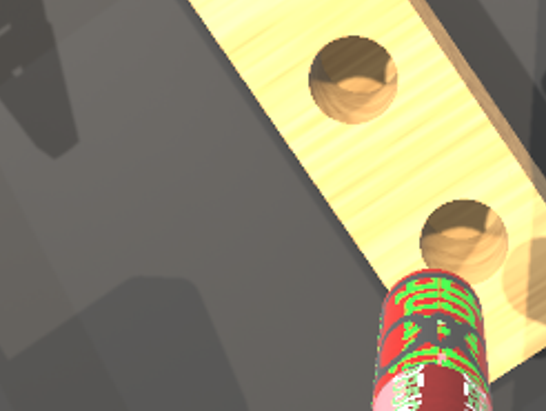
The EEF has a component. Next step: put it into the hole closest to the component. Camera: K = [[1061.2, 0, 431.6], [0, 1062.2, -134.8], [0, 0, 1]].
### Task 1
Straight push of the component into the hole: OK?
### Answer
Not yet. Shift the component 5.3 mm to the right and 1.8 mm away from the viewer. Then slide it straight in.
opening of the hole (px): (464, 242)
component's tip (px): (432, 316)
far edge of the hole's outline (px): (465, 286)
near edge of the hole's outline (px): (462, 199)
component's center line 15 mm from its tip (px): (432, 374)
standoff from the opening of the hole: 28.6 mm
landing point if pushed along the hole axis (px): (432, 233)
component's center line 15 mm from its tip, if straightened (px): (432, 374)
